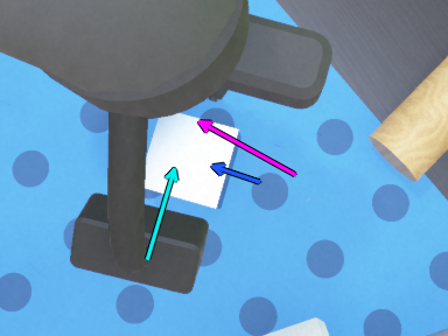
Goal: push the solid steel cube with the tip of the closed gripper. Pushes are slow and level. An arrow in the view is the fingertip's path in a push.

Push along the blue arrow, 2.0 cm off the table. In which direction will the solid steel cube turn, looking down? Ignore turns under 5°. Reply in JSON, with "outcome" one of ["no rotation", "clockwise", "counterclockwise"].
{"outcome": "no rotation"}
